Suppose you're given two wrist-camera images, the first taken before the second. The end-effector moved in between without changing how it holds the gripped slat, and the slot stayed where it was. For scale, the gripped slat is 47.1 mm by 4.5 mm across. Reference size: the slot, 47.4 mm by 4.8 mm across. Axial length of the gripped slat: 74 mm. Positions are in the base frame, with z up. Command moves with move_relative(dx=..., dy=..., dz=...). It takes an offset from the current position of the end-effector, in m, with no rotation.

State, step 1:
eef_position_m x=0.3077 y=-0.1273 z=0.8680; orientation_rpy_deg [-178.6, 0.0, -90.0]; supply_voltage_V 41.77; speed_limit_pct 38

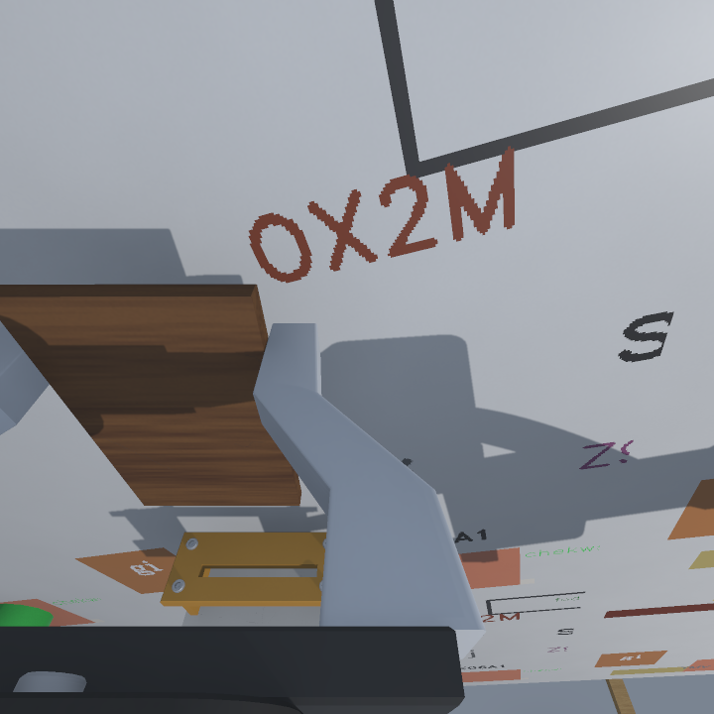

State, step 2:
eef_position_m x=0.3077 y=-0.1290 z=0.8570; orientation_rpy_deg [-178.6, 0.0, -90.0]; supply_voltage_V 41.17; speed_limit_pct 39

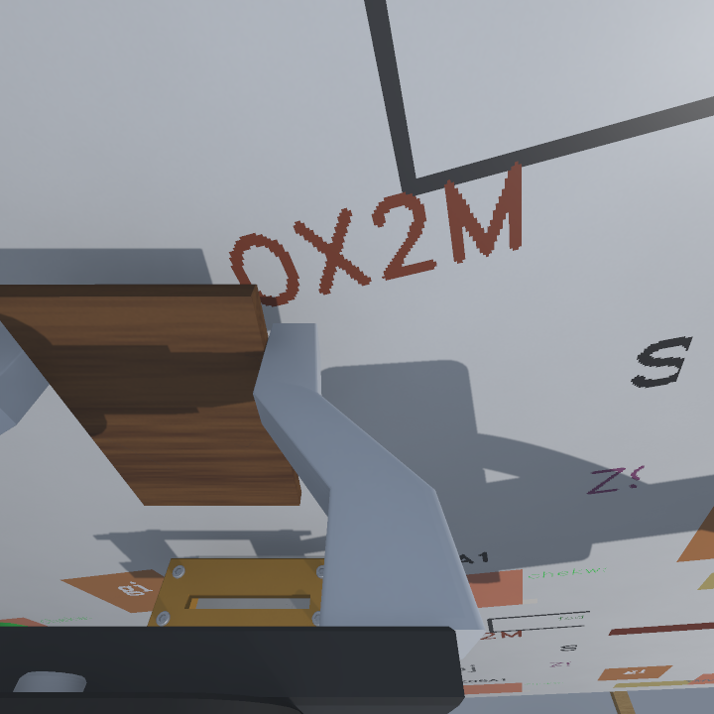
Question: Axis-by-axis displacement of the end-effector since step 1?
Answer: x=0.0000 y=-0.0017 z=-0.0110
